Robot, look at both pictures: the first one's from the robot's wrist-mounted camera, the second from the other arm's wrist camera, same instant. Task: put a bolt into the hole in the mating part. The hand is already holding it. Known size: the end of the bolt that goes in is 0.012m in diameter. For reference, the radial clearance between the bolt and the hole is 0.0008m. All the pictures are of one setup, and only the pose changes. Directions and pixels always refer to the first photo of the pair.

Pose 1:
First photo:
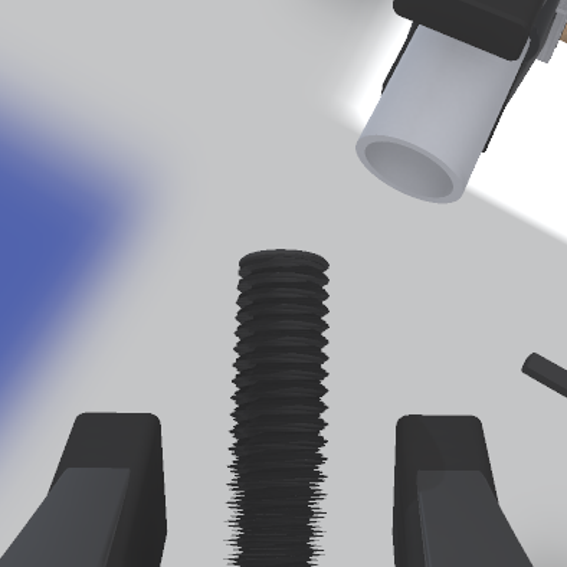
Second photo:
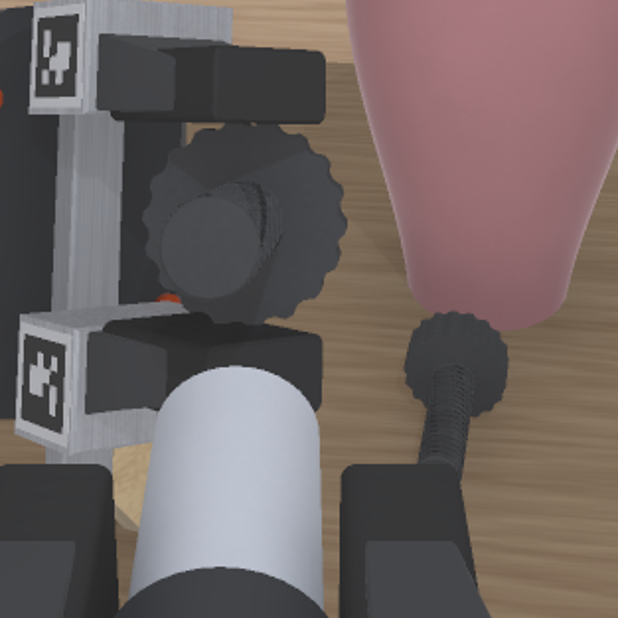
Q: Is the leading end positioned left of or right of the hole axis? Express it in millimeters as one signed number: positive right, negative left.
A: -9
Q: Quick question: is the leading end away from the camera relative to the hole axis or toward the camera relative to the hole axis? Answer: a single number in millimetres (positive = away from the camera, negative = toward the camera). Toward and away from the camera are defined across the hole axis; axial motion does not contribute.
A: -3

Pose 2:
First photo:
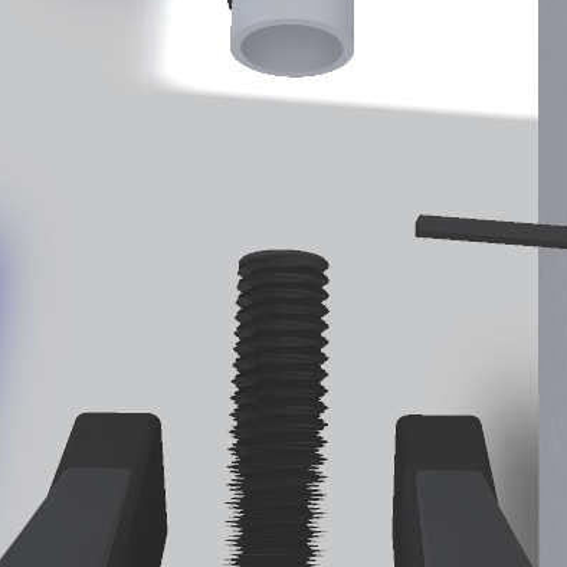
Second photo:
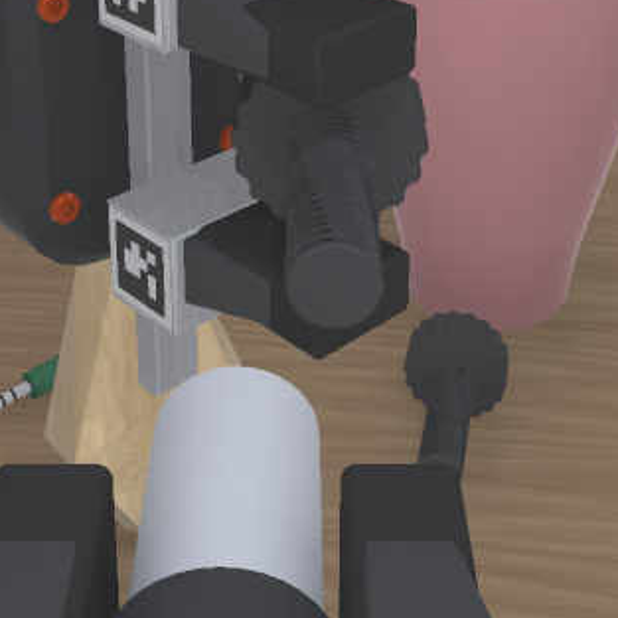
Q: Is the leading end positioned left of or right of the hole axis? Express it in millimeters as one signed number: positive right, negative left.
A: 0
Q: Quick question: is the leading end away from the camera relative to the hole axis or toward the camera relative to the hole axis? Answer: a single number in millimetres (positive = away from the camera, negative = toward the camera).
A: 11

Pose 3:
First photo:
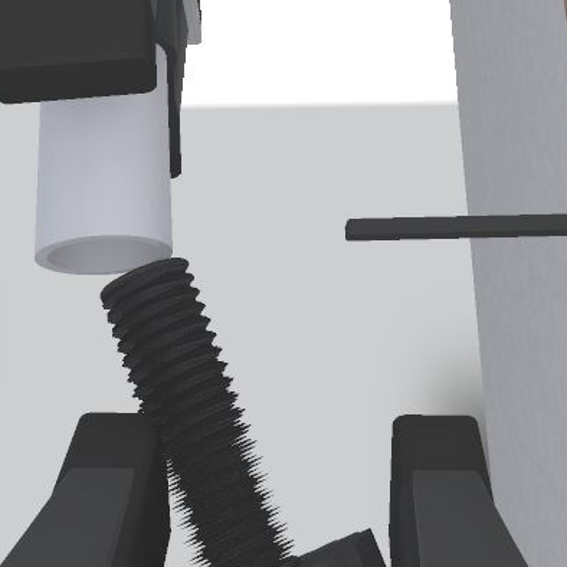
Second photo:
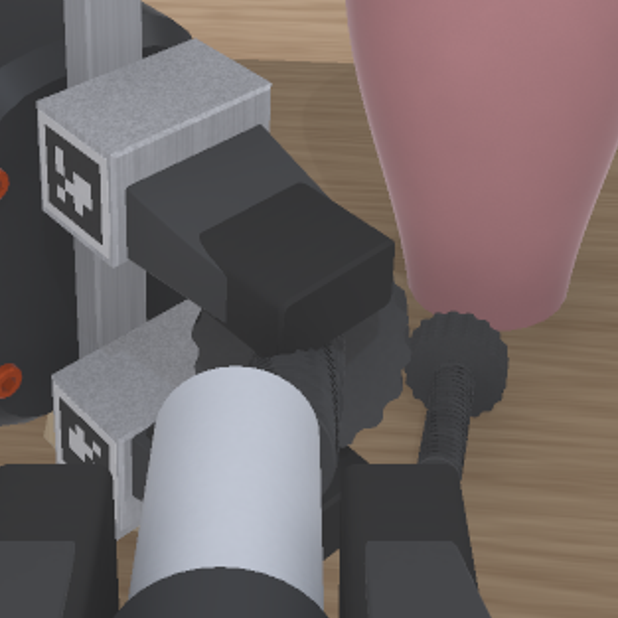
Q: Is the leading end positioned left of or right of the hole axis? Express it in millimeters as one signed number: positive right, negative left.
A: 5
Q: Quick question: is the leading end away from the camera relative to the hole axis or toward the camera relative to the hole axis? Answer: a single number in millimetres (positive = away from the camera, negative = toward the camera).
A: 4
